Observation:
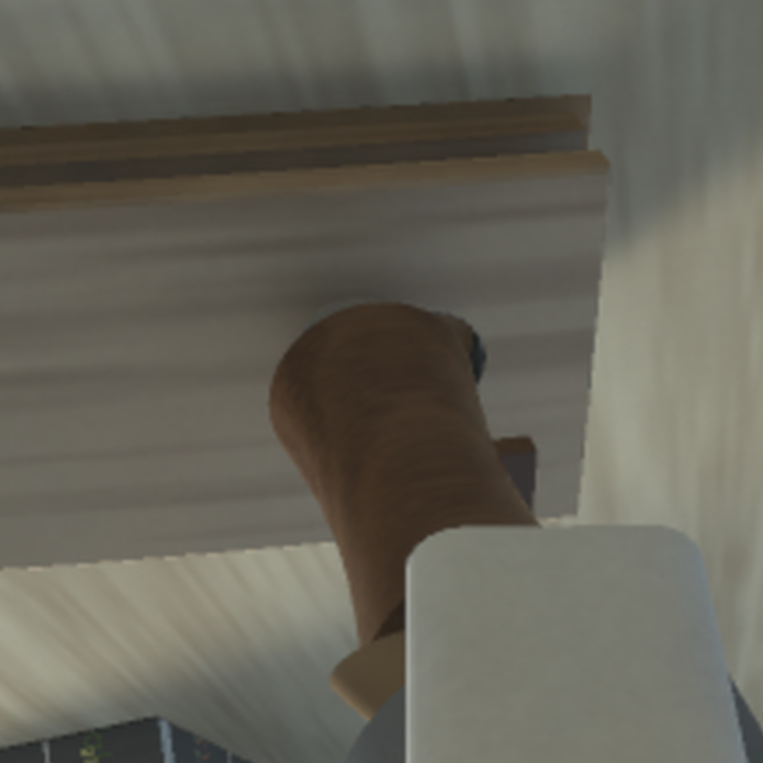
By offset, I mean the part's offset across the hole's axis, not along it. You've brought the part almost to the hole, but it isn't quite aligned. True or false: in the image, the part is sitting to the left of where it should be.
True

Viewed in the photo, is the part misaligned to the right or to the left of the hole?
Left

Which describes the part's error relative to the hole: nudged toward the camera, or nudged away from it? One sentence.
It's nudged toward the camera.
